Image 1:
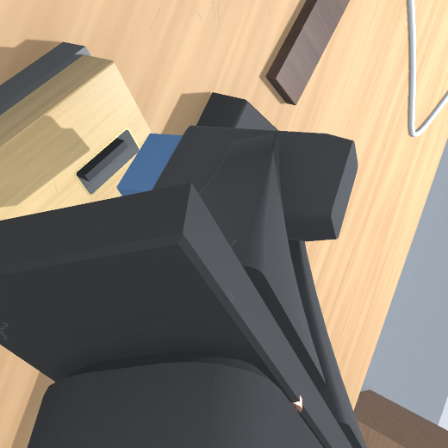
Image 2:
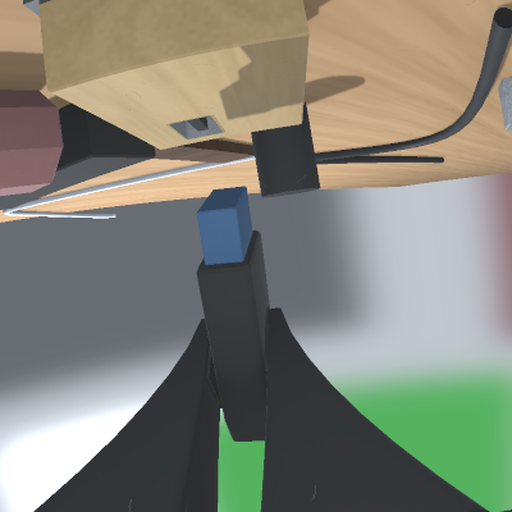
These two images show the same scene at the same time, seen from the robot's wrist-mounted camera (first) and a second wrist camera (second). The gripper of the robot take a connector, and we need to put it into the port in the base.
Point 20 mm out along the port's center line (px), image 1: [162, 181]
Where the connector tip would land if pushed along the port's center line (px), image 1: [102, 155]
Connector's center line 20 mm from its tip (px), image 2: [237, 295]
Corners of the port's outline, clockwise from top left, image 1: [75, 173], [127, 128], [140, 150], [90, 195]
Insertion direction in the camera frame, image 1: [-0.80, -0.26, 0.54]
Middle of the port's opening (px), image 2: [198, 128]
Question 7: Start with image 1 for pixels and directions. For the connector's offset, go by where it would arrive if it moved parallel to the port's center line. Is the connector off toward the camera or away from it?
toward
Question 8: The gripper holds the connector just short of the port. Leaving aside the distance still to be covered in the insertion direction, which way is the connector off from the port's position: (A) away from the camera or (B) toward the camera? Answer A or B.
B
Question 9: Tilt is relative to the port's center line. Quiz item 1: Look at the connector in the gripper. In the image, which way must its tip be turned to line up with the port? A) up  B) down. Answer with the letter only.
A
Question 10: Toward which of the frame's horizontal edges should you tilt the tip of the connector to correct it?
Toward the top edge
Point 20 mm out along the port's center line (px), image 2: [215, 231]
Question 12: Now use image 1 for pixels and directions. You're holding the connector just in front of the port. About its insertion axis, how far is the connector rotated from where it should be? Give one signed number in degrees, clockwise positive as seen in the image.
-4°
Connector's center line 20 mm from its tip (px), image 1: [216, 176]
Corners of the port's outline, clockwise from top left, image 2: [168, 124], [210, 115], [223, 132], [187, 139]
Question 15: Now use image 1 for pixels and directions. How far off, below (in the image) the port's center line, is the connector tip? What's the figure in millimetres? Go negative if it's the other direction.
-1
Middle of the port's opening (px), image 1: [109, 161]
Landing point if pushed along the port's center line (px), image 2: [211, 125]
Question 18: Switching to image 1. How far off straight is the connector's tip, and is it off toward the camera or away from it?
12°, toward the camera
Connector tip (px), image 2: [223, 197]
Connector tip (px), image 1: [139, 169]
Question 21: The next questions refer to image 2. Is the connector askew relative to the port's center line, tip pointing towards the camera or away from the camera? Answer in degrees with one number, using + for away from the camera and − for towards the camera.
-17
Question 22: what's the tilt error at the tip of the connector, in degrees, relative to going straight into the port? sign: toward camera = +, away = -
+17°
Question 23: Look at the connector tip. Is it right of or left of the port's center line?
Right
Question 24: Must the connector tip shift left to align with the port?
Yes
